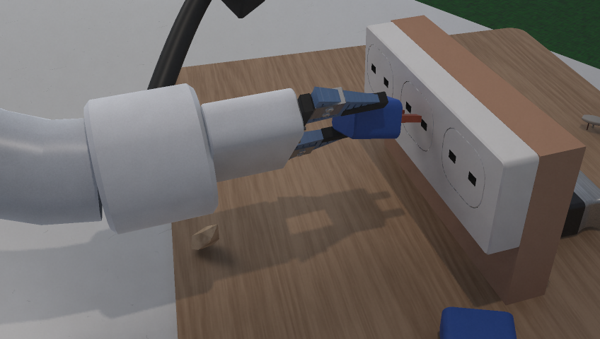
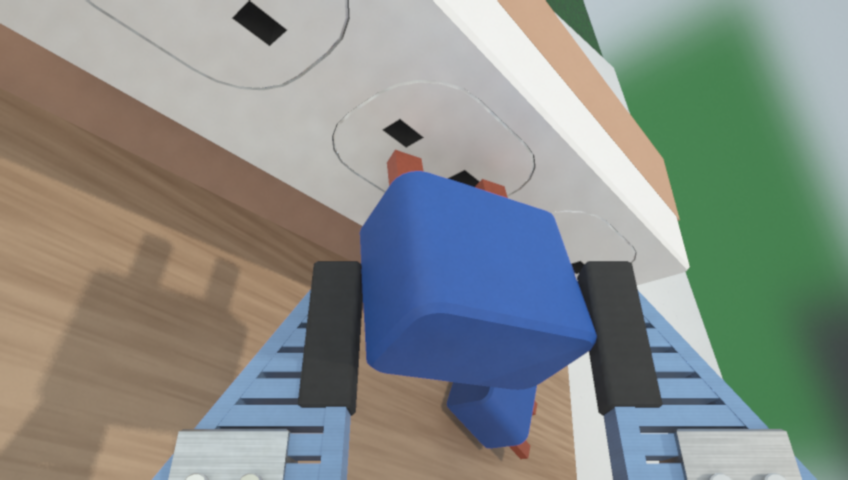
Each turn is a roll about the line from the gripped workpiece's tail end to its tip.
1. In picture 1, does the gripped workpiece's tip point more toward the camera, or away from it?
away
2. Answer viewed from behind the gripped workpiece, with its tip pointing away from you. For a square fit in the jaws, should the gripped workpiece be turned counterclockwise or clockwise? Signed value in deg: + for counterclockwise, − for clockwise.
29.1
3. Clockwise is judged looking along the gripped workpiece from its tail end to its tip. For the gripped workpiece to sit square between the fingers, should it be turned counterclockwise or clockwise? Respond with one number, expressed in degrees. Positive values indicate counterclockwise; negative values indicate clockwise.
29.1
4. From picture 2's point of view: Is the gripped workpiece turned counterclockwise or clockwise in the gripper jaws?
clockwise
